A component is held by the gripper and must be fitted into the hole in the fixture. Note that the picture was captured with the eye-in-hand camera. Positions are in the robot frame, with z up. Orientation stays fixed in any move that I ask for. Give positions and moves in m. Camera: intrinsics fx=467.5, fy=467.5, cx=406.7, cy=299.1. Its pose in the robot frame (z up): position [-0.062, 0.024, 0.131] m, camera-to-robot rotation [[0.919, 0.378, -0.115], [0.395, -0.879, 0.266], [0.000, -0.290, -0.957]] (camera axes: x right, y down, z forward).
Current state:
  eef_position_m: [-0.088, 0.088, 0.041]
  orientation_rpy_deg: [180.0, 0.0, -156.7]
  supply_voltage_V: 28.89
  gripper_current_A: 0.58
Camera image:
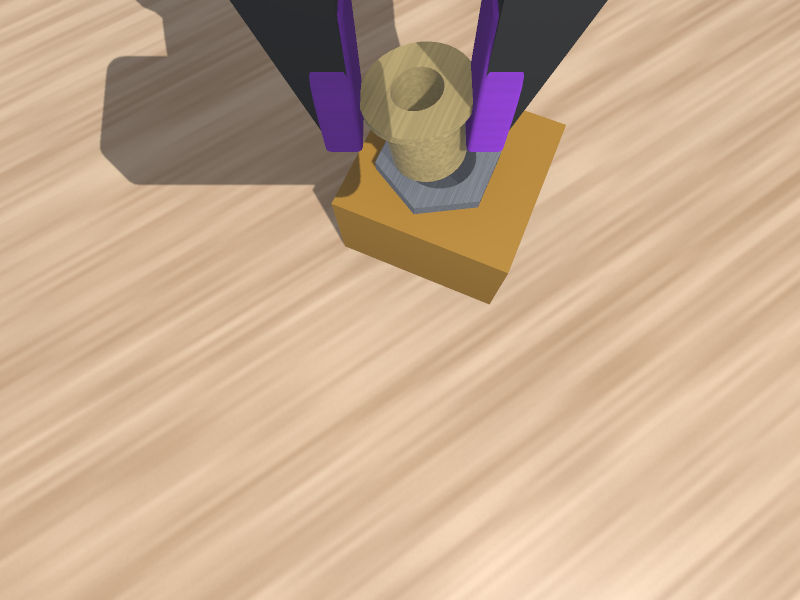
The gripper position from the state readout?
[-0.088, 0.088, 0.041]
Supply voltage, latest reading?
28.89 V
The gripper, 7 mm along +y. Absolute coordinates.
[-0.088, 0.095, 0.041]
